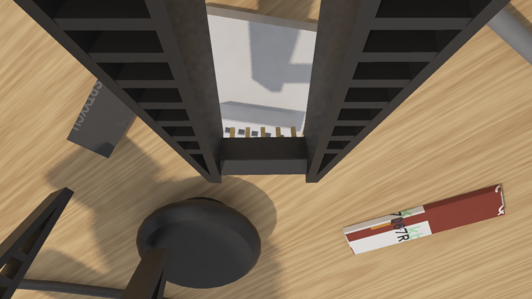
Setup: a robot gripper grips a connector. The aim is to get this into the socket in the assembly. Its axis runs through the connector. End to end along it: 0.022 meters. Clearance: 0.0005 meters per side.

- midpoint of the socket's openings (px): (254, 134)
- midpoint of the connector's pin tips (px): (262, 128)
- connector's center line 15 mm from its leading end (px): (263, 154)
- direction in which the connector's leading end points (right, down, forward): [-0.02, -0.57, 0.82]
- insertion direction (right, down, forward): [-0.01, -0.63, 0.78]
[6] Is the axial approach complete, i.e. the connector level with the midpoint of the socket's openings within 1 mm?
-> no
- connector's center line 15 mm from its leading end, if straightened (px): (262, 157)
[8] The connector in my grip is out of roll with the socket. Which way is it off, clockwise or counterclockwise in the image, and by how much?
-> Counterclockwise, by 10°.
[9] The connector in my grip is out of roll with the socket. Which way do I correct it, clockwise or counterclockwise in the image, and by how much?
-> Clockwise, by 10°.
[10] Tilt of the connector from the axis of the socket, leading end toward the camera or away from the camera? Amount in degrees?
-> away, 4°
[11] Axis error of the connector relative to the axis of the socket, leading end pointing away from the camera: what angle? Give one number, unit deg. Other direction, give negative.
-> 4
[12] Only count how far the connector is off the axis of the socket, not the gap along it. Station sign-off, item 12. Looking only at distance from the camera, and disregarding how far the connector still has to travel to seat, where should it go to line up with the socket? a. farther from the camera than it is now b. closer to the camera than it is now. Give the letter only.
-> a
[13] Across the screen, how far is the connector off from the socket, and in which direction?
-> 2.9 mm to the right
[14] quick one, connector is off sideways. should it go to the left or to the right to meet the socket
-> to the left
